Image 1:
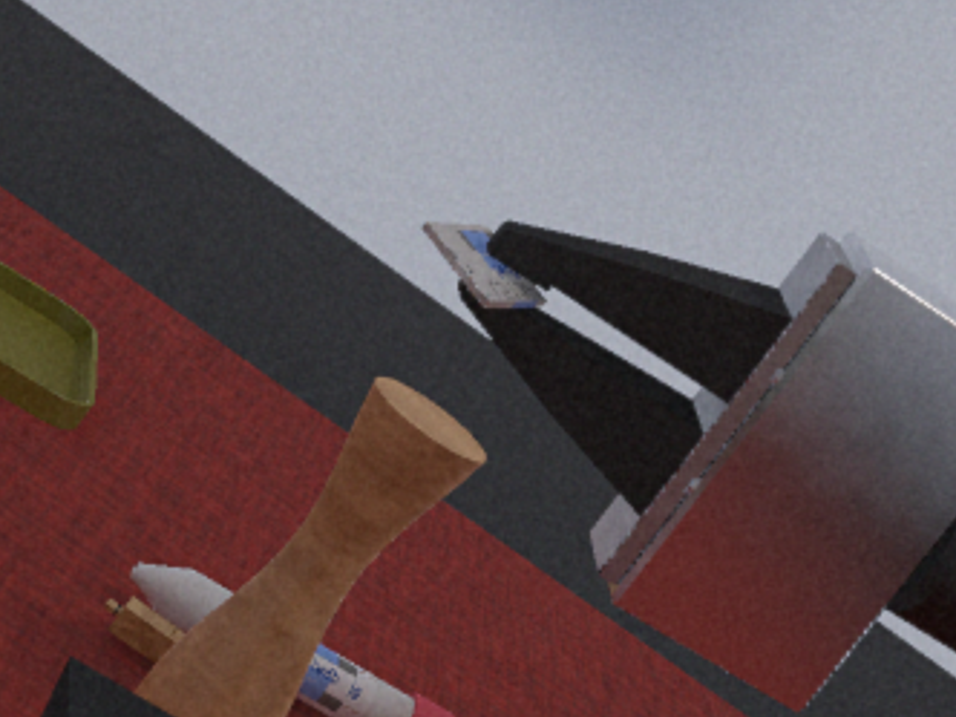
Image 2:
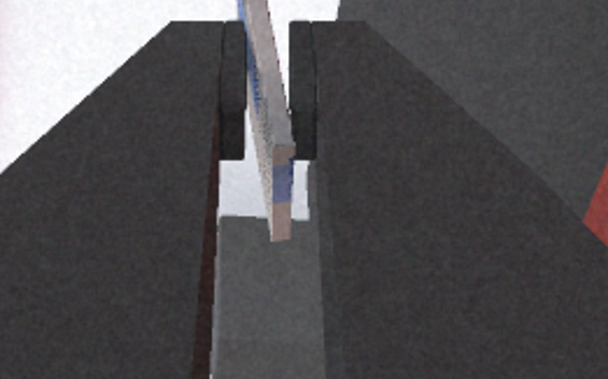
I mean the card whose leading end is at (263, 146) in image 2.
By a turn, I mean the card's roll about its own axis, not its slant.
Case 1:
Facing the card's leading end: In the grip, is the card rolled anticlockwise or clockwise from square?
Clockwise

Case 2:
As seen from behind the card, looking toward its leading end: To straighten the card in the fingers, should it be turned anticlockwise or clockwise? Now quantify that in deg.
Clockwise, 9.8 degrees
